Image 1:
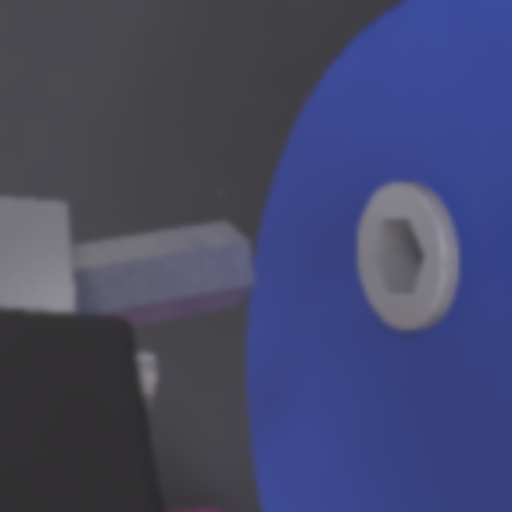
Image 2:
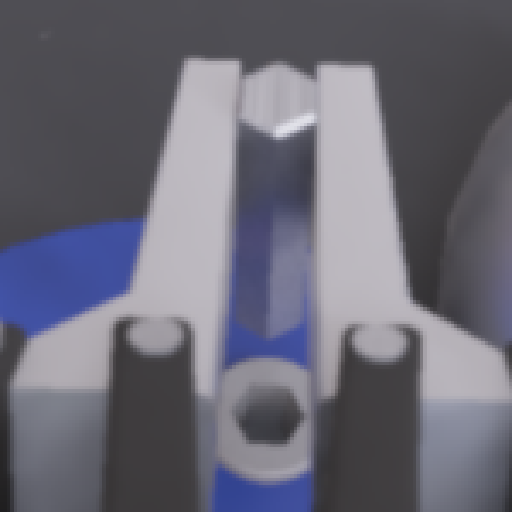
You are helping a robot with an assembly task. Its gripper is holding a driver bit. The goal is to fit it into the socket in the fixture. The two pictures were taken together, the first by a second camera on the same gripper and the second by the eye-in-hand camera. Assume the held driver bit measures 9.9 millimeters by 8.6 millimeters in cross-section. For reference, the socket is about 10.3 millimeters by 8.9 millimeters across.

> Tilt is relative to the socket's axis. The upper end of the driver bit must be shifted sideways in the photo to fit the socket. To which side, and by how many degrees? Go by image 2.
Right, 4°
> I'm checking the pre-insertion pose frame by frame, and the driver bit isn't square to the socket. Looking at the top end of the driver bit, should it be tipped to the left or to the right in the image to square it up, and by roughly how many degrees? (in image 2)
To the right, about 4°
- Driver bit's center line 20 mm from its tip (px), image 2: (272, 224)
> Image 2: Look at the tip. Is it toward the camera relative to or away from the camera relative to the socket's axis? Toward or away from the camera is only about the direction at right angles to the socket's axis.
Away
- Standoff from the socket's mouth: 19.7 mm
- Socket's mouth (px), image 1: (398, 256)
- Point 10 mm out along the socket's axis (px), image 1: (327, 260)
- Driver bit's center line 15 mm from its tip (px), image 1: (124, 282)
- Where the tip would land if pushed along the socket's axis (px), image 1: (376, 254)
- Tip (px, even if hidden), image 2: (269, 307)
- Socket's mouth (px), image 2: (268, 413)
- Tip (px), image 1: (236, 262)
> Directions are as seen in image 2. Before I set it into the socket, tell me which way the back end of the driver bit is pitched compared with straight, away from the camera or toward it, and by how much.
Toward the camera by 4°
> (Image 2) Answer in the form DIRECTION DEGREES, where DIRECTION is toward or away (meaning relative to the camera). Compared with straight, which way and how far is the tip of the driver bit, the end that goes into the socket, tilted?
away 4
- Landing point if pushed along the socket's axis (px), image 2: (255, 386)
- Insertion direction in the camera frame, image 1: [0.90, 0.00, 0.44]
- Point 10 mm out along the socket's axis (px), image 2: (275, 375)
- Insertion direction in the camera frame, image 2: [-0.14, 0.70, 0.70]
